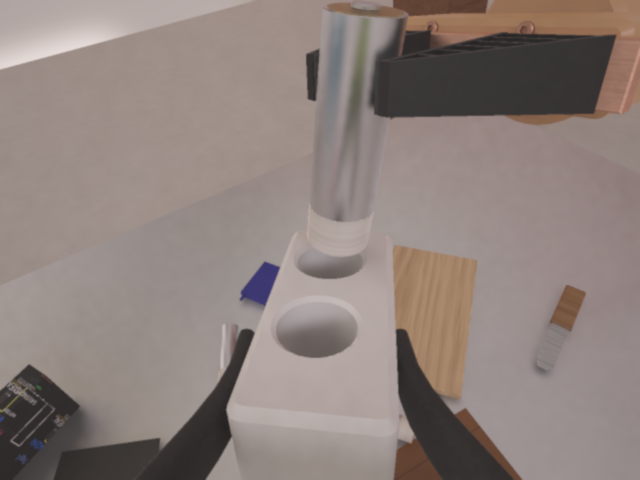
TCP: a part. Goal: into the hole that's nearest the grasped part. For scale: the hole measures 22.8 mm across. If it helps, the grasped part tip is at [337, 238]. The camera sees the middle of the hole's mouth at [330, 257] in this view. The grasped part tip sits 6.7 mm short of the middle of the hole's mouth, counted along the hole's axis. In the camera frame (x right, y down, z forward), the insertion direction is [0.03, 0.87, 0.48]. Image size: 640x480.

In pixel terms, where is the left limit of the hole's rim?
[297, 258]

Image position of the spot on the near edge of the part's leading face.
[337, 257]

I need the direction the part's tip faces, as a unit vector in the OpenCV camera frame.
[-0.07, 0.80, 0.59]

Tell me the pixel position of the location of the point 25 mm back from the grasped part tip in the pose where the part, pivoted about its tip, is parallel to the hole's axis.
[336, 168]

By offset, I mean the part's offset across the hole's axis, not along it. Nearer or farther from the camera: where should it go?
nearer

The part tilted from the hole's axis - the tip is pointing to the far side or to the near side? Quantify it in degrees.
7° to the far side

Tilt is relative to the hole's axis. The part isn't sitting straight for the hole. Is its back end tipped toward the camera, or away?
Toward

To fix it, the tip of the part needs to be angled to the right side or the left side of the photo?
It needs to be angled to the right side.

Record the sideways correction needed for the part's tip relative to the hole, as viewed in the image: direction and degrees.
Right, 6°

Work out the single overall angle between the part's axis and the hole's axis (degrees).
9
